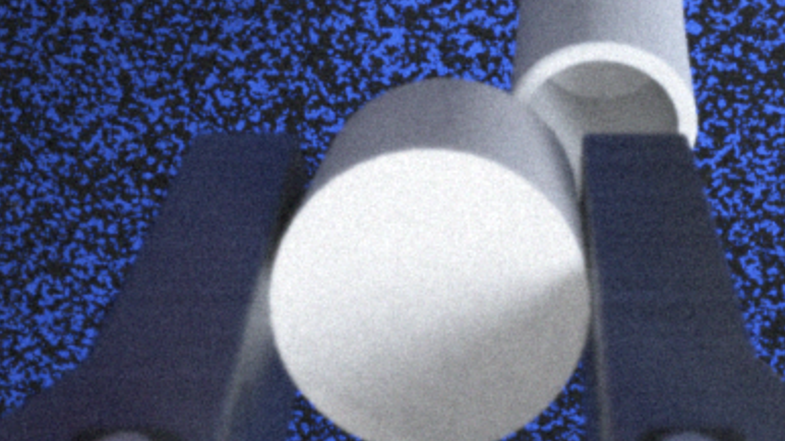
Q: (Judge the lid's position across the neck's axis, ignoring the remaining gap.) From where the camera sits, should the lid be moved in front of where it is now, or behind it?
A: in front
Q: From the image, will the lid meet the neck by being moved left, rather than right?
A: No
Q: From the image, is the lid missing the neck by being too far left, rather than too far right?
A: Yes
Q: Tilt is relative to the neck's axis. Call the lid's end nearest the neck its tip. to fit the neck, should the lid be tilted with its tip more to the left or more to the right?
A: right
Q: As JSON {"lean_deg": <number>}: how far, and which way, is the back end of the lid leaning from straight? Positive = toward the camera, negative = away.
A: {"lean_deg": 16}
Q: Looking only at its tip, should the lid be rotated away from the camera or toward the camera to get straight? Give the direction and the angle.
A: Toward the camera, 16°
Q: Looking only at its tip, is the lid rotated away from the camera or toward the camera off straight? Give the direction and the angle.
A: Away from the camera, 16°
